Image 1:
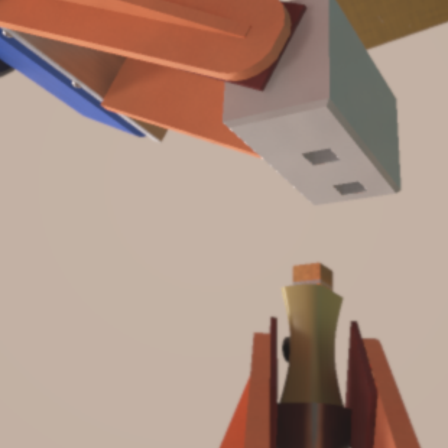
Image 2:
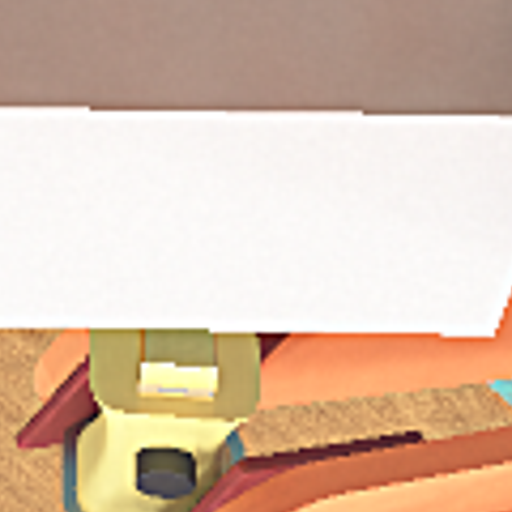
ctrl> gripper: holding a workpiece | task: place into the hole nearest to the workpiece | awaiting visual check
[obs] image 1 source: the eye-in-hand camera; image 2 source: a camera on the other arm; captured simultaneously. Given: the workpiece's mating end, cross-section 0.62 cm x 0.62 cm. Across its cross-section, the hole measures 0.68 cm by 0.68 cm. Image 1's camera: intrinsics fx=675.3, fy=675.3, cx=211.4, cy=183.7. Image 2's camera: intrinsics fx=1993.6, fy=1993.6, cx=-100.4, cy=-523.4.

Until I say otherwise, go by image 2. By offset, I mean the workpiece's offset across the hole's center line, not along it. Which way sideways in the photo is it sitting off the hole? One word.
right
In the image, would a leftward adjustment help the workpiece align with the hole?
Yes
